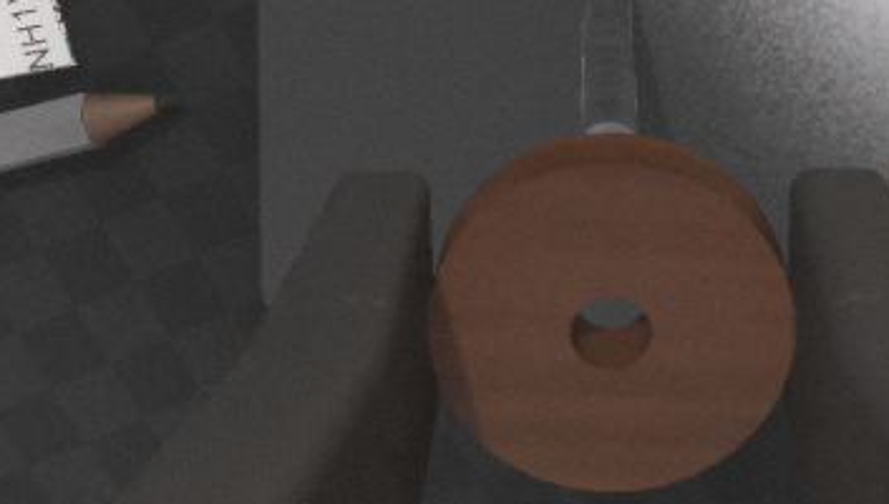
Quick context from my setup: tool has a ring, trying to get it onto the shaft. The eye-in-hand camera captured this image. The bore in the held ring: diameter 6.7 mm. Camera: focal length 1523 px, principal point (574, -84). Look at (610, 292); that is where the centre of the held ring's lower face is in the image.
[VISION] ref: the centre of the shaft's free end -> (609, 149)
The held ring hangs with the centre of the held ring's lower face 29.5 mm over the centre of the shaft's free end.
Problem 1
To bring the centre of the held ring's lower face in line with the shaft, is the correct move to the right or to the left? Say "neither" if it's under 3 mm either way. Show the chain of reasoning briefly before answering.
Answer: Leading end at (610, 292), shaft at (609, 149)
Gap along the axis ≈ 29.5 mm
Pushed straight on, it lands at (609, 148)
Its miss has a component of 0.1 px to the left
Scale that way ≈ 9.6 px/mm
Offset = 0.1 / 9.6 = 0.0 mm
=> neither
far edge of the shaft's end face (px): (609, 177)
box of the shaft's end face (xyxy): [579, 121, 639, 176]
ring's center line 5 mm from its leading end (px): (610, 323)
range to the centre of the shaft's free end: 16.1 cm
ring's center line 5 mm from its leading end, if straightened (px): (610, 323)
